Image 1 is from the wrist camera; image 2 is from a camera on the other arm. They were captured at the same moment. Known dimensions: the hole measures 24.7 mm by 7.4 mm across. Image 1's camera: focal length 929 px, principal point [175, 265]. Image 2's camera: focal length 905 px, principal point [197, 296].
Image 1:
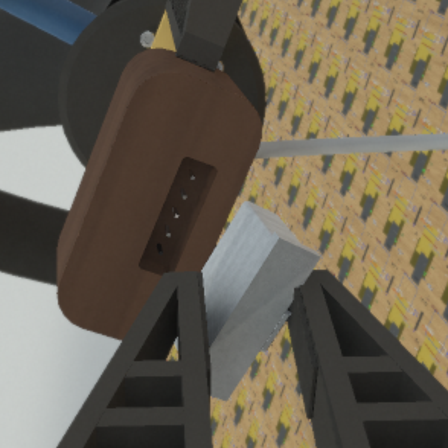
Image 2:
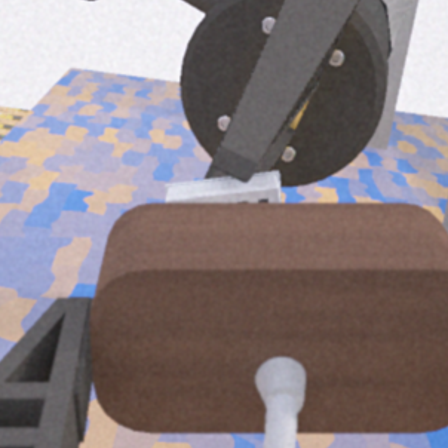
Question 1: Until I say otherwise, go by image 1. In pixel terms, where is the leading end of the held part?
[222, 272]
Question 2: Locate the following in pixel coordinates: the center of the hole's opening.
[177, 218]
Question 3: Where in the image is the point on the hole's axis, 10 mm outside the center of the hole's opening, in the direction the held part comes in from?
[183, 237]
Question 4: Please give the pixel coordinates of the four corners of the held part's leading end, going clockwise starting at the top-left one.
[244, 198], [280, 215], [201, 341], [165, 328]
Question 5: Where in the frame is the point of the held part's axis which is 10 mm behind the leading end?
[240, 304]
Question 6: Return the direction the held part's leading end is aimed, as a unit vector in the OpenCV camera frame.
[-0.23, -0.45, 0.87]
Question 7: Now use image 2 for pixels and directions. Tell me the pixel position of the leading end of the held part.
[223, 209]
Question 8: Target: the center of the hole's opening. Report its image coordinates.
[268, 298]
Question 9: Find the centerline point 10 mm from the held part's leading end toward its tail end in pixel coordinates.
[223, 198]
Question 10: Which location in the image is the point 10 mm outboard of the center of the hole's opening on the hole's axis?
[264, 273]
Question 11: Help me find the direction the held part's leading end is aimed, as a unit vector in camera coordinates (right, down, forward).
[-0.03, 0.32, -0.95]
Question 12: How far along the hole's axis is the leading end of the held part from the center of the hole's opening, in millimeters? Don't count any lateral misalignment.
41 mm
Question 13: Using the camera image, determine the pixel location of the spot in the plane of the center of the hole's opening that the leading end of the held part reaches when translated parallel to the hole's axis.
[229, 297]
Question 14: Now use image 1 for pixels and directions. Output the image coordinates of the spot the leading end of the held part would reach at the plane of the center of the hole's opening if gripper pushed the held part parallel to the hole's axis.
[188, 189]
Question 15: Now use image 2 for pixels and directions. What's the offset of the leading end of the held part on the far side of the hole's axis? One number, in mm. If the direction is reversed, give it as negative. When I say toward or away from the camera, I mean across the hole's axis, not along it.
-1
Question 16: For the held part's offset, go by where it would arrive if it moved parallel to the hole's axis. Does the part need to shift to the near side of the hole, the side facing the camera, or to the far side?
far
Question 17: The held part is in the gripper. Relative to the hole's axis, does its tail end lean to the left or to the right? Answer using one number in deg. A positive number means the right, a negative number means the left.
0
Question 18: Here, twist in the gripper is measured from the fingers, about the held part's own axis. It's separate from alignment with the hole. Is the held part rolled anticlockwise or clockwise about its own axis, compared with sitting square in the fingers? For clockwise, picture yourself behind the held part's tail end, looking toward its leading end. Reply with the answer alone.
Clockwise
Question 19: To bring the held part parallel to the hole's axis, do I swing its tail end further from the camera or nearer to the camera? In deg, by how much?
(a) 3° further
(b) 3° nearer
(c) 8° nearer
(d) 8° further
c
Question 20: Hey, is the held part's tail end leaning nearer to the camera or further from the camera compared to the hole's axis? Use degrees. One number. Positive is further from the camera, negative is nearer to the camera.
8
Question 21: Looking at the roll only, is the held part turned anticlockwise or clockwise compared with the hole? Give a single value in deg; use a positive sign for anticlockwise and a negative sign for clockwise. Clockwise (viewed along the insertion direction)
-7
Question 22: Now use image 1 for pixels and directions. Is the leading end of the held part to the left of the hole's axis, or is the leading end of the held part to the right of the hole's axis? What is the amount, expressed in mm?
Right, 4 mm
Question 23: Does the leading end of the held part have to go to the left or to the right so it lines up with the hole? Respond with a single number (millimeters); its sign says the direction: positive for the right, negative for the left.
-4
